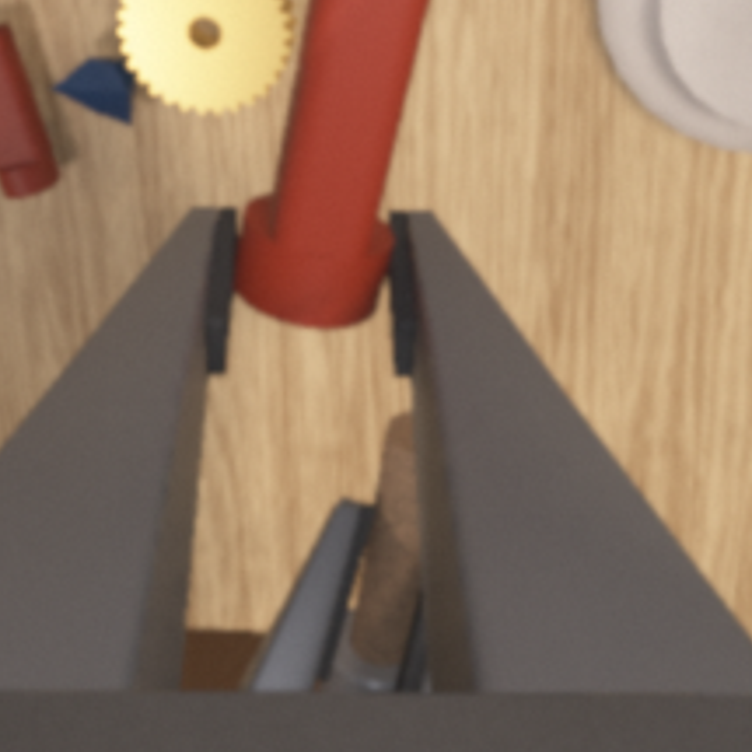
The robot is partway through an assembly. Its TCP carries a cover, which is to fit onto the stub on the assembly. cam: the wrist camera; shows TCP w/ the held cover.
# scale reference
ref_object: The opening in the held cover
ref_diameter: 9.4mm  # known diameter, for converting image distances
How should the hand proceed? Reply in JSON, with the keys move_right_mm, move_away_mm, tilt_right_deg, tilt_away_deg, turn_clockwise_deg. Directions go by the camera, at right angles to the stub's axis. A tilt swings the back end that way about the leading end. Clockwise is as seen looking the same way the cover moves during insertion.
{"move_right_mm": 15.9, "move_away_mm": 14.6, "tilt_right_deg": -4, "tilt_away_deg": -7, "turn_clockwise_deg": 0}
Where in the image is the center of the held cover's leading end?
x=304, y=293
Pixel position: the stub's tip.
x=420, y=432
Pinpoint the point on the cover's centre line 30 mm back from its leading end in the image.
x=360, y=27
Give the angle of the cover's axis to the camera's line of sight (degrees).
63 degrees
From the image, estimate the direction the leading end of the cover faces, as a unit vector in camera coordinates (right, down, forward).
[-0.20, 0.89, 0.40]
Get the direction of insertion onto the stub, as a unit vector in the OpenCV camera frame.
[-0.13, 0.85, 0.51]
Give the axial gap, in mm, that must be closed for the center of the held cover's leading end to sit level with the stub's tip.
27.4 mm
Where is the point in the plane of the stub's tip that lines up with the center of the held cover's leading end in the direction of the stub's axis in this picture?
x=279, y=488
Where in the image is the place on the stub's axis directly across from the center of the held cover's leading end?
x=455, y=247
